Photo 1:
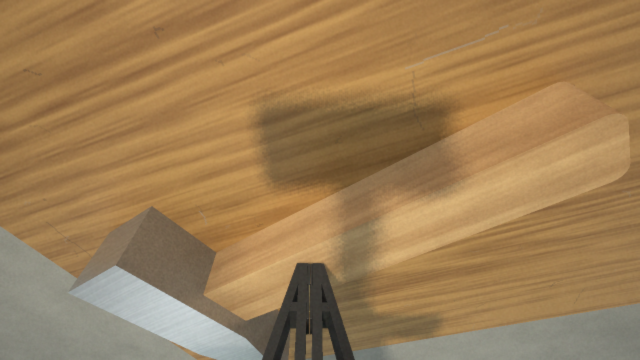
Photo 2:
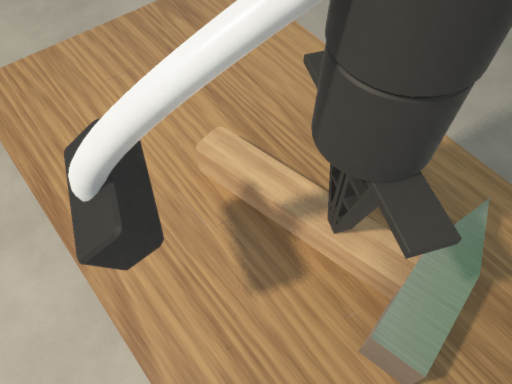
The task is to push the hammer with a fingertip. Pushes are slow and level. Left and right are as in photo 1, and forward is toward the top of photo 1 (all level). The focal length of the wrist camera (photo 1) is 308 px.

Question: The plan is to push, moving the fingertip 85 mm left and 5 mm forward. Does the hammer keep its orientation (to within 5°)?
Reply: No.

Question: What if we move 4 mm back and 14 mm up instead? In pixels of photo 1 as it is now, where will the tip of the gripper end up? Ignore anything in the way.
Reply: (309, 308)

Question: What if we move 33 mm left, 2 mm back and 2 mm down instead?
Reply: (231, 271)

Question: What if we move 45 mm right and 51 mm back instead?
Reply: (399, 330)

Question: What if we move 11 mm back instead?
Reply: (310, 287)
